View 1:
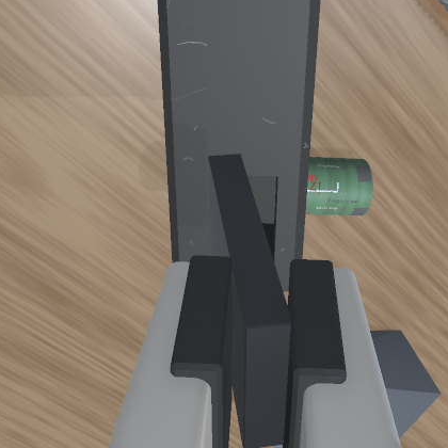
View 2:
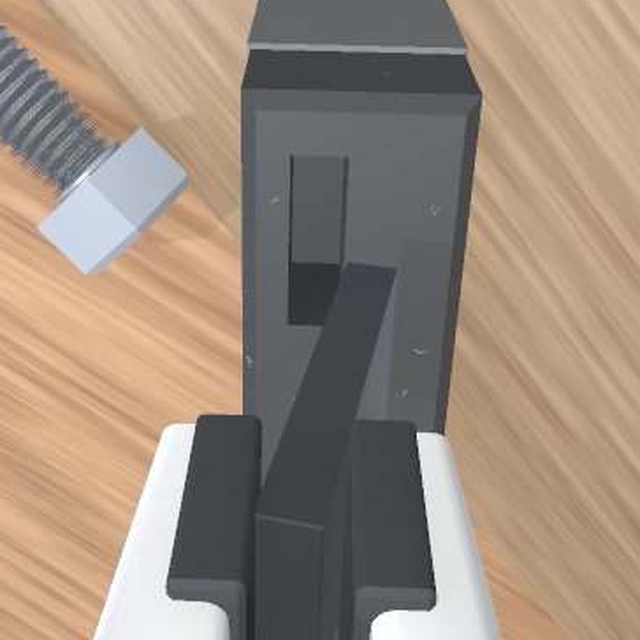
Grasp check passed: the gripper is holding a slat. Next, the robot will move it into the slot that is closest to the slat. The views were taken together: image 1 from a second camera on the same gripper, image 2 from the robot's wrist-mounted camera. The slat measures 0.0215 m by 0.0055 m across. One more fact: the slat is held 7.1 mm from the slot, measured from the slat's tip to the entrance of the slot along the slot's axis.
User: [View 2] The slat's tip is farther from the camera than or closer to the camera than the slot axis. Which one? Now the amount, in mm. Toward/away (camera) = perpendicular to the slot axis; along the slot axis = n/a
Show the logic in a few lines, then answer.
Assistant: View 2: leading end at (367,345), slot at (316,244)
View 1: leading end at (224,206), slot at (259,225)
Let g be the gap along the axis, d the offset away from view 2's camera, and s the offset to the right in view 2
s ≈ 5.6 mm
In view 2 it looks 11.4 mm out along the axis: 0.47 g + 0.88 d - 0.05 s = 11.4
In view 1 it looks -2.9 mm out along the axis: 0.6 g - 0.8 d + 0.06 s = -2.9
Solving: g = 7.2 mm, d = 9.4 mm
So: 9.4 mm farther
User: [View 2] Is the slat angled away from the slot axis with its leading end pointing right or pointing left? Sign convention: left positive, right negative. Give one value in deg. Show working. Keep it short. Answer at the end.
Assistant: Leading end at (367,345)
30 mm back along its center line: (311,535)
If it were straight, that would be at (380,540)
The difference has a component of 69.3 px left
At about 11.47 px/mm, that's 69.3 / 11.47 = 6.0 mm
Its rear end leans asin(6.0 / 30) = 12° that way, so its leading end points right
So: -12
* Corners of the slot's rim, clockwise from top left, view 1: (242,175), (278,176), (274,270), (241,269)
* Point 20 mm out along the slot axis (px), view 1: (256,298)
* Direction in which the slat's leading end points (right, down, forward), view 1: [-0.16, -0.46, 0.88]
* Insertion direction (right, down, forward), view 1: [0.04, -0.47, 0.88]
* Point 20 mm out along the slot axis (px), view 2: (314,340)
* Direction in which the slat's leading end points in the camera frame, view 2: [0.24, -0.44, 0.86]
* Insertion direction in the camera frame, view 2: [0.04, -0.45, 0.89]
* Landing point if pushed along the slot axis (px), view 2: (365,312)
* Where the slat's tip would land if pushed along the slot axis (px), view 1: (227,184)
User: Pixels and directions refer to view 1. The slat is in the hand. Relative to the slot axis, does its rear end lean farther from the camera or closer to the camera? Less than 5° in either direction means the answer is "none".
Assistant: none
